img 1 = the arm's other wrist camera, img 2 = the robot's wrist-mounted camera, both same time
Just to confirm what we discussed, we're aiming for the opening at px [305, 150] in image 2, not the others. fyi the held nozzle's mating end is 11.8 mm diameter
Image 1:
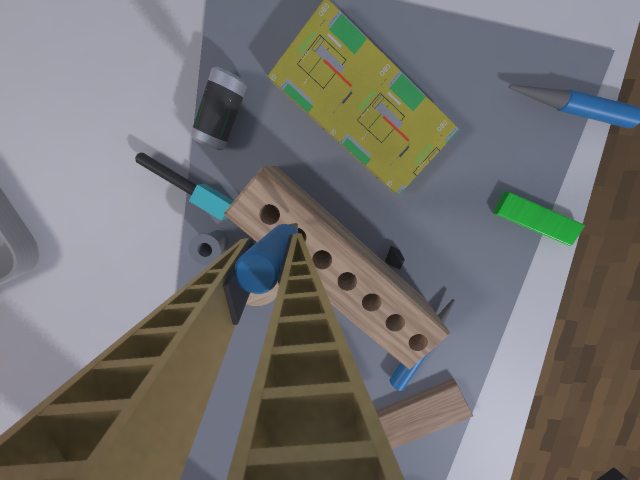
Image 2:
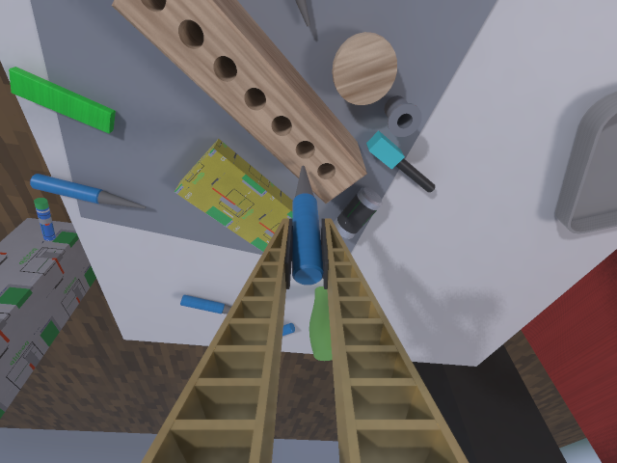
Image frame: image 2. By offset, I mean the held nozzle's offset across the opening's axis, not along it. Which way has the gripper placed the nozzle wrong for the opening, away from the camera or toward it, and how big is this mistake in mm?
Away from the camera, 9 mm.
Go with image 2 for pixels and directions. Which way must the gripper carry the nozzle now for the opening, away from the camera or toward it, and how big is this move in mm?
Toward the camera, 9 mm.
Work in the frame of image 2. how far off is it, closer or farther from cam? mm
farther, 9 mm
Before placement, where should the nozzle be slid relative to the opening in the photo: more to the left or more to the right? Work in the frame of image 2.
It should be slid more to the right.
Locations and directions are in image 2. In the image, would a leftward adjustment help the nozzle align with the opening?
No
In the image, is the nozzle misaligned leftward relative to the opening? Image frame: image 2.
Yes
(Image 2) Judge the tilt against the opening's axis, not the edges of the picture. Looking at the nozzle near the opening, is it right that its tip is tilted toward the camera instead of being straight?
Yes
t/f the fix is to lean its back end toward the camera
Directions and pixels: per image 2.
true
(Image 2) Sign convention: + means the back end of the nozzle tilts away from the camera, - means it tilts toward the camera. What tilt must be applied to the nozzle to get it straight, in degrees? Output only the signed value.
-2
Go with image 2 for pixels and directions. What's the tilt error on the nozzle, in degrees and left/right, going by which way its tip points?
2° left
